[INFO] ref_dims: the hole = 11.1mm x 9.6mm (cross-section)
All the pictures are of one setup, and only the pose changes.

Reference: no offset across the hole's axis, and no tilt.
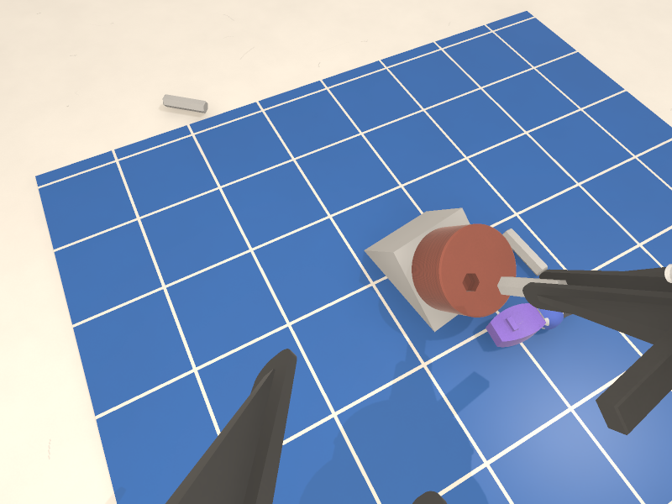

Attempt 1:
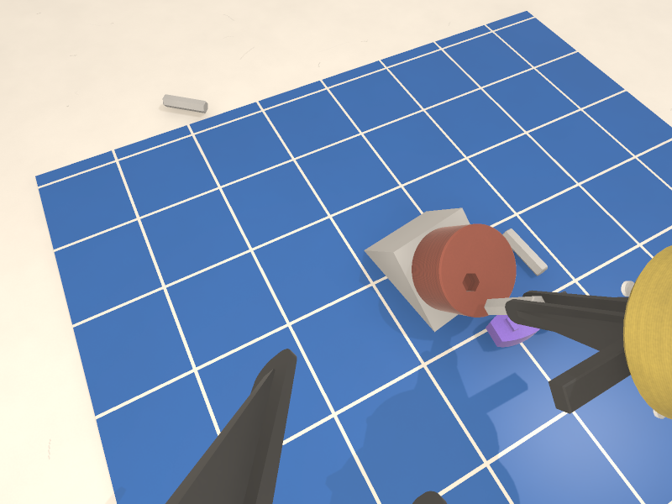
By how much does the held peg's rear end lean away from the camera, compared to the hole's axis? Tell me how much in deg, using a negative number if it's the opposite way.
-2

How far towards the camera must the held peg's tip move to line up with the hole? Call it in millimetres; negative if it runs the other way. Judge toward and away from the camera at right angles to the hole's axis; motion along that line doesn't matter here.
10

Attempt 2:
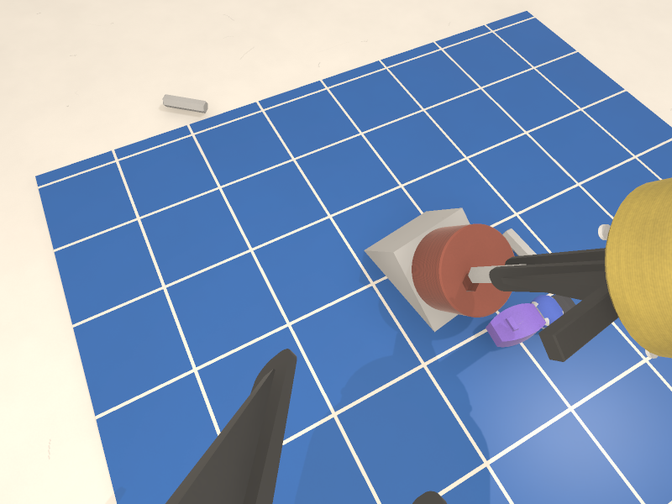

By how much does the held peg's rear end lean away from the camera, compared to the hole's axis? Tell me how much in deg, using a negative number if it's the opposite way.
1

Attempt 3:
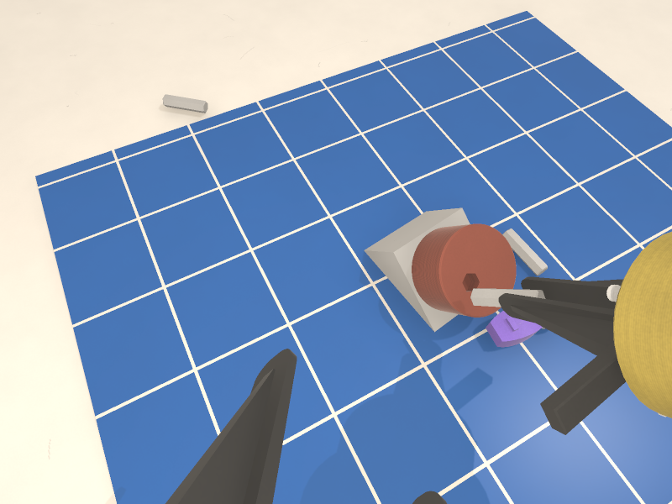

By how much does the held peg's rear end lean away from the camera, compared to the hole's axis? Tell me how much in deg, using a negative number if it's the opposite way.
18

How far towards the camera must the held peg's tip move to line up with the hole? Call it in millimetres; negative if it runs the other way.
-5
